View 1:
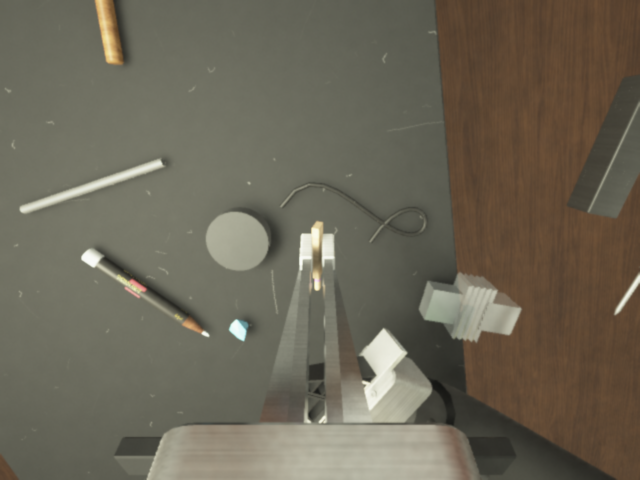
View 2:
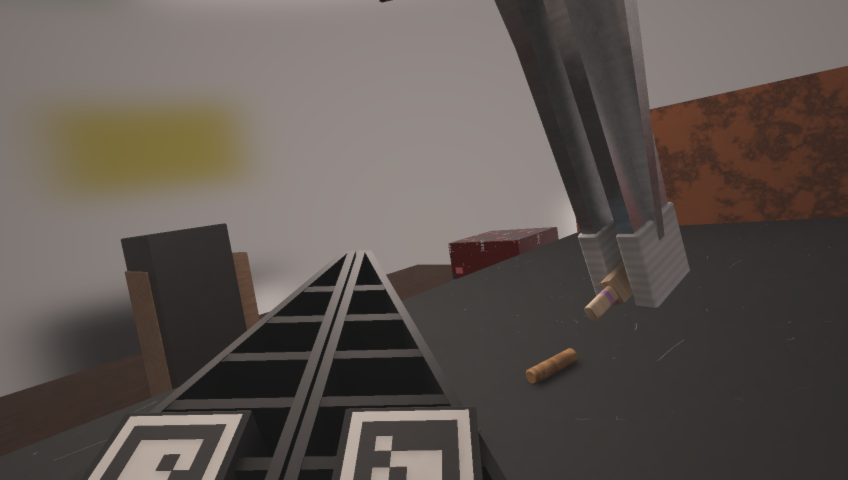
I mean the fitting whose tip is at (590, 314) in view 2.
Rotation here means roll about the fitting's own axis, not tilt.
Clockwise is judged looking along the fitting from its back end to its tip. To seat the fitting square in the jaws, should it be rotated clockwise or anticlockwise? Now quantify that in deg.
anticlockwise, 20°

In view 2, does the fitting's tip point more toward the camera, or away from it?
toward

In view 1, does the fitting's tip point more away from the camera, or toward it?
away

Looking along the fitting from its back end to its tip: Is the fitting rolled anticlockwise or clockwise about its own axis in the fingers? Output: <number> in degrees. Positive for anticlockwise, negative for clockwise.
-20

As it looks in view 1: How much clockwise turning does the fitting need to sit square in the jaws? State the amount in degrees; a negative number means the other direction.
-20

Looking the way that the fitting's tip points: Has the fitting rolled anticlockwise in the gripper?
no
